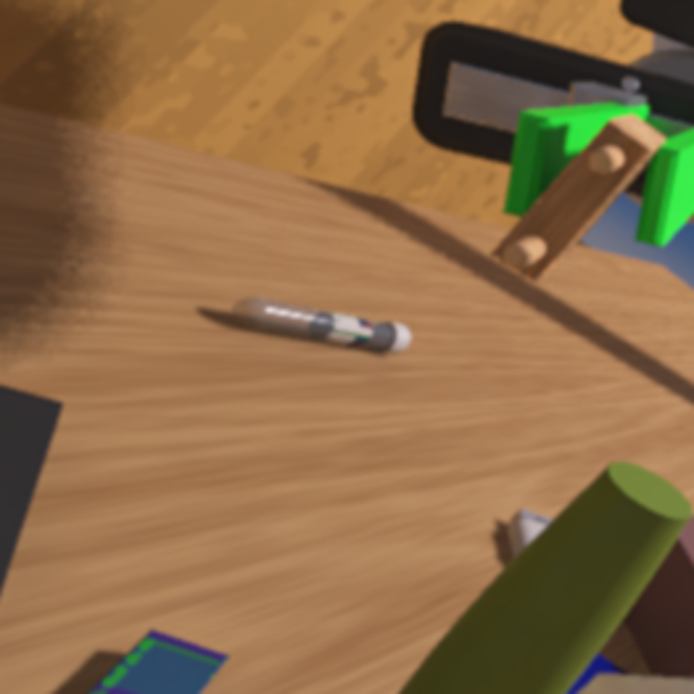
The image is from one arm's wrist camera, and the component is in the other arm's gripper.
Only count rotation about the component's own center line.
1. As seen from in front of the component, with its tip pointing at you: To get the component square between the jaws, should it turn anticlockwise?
yes
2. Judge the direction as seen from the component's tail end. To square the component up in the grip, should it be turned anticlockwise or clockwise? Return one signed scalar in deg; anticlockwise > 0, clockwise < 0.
-26
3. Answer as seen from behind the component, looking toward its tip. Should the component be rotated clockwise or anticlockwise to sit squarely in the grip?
clockwise
